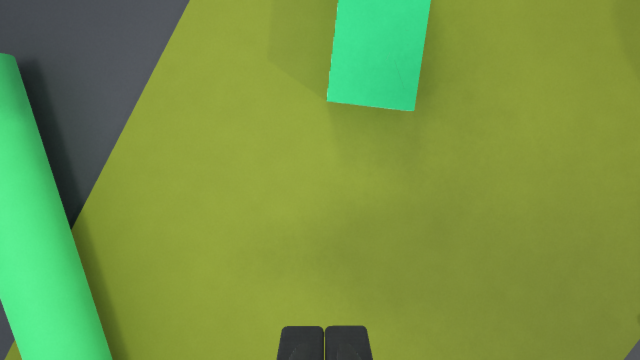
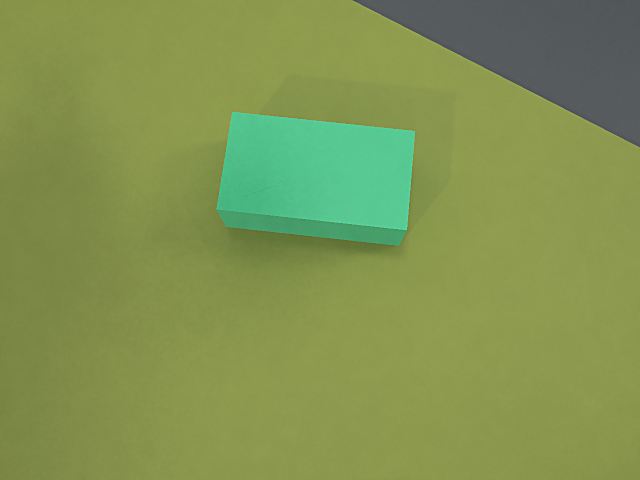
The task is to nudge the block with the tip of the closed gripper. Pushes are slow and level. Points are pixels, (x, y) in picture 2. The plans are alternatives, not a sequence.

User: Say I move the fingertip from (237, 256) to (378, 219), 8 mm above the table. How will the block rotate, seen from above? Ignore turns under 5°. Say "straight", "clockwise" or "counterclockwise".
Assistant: counterclockwise

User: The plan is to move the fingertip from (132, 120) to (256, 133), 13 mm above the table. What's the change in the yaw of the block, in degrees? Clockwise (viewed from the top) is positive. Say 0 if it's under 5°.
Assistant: 7

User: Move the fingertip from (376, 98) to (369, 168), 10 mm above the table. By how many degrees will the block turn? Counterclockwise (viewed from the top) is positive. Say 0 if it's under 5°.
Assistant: -26

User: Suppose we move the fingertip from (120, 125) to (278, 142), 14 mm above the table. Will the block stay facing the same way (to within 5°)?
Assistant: No

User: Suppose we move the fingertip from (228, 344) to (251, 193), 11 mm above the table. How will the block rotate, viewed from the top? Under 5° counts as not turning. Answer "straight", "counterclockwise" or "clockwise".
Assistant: clockwise

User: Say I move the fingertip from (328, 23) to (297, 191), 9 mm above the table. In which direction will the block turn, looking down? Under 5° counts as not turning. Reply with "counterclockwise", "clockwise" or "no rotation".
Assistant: counterclockwise

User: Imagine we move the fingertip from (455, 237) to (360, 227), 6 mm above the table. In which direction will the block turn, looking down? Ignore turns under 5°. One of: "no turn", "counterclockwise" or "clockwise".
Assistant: clockwise

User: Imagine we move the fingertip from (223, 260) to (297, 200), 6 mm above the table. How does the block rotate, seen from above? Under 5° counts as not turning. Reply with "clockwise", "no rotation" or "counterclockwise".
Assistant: clockwise
